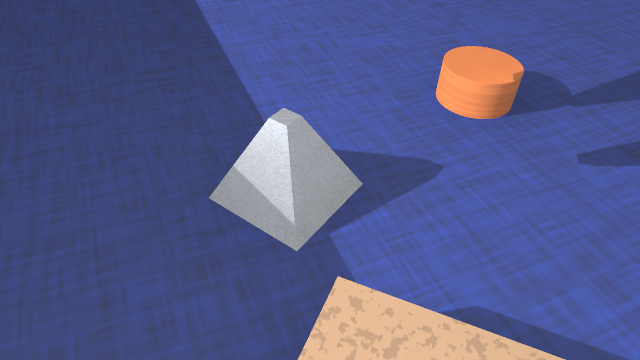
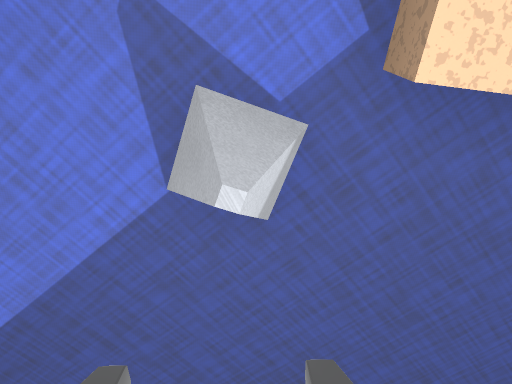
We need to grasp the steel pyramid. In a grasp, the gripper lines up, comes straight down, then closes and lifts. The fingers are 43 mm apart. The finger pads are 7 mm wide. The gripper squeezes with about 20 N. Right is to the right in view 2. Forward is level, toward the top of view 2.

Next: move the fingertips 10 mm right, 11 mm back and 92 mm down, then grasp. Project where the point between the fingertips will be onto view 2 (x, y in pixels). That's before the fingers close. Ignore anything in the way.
[254, 219]

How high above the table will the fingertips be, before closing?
6 mm

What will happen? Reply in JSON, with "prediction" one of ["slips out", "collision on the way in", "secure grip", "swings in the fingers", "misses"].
{"prediction": "slips out"}

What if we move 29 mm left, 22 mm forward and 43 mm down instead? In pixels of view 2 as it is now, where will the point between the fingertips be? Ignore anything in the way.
[134, 210]
